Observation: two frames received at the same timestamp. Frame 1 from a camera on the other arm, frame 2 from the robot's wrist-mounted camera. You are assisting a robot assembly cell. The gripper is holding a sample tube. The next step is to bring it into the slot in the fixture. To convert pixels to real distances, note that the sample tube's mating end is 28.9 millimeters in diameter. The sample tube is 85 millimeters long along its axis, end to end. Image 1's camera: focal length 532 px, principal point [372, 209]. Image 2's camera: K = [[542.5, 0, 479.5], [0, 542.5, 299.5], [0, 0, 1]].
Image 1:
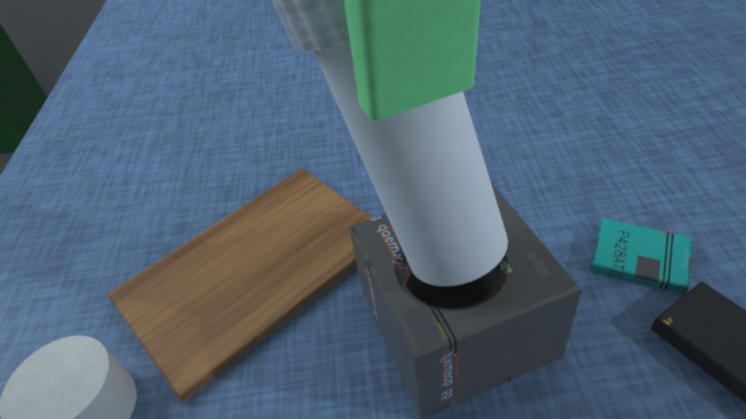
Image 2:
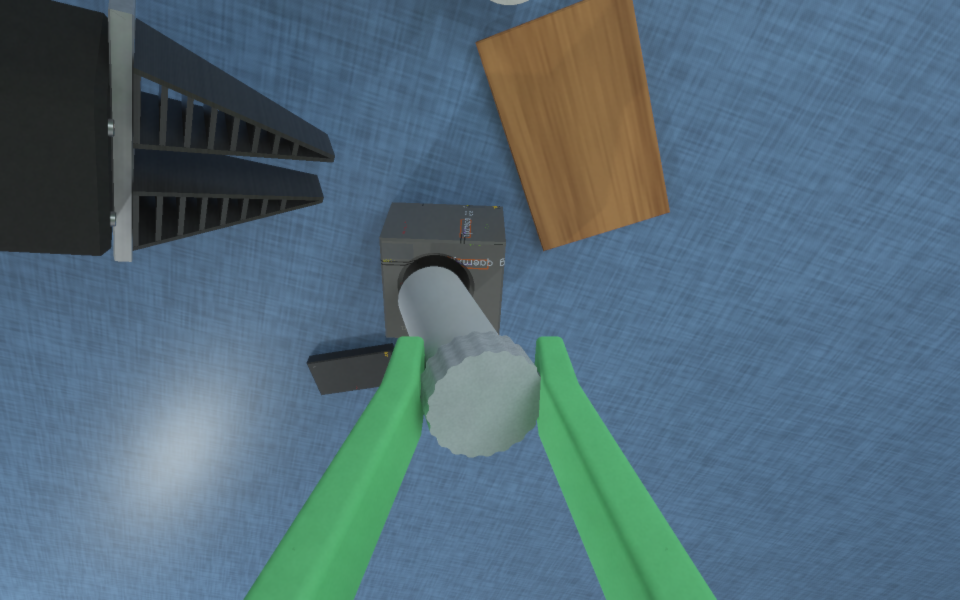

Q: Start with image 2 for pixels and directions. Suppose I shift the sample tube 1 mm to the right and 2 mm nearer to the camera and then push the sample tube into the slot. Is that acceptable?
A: Not yet. Tilt the sample tube's rear end 14 degrees to the left and 12 degrees further from the camera, pivoting on its tip. Then make that move, and slide it straight in.
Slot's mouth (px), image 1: [450, 263]
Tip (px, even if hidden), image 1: [458, 252]
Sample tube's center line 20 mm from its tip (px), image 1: [437, 198]
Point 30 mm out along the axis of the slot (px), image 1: [449, 190]
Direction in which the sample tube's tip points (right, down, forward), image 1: [0.36, 0.78, 0.52]
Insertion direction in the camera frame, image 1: [0.11, 0.70, 0.71]
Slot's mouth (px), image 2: [436, 287]
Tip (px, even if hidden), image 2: [431, 297]
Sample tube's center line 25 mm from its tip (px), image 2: [444, 321]
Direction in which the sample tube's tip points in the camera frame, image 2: [-0.27, -0.38, 0.89]
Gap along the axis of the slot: 6 mm
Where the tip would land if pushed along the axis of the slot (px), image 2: [432, 290]
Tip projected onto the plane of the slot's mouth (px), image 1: [458, 264]
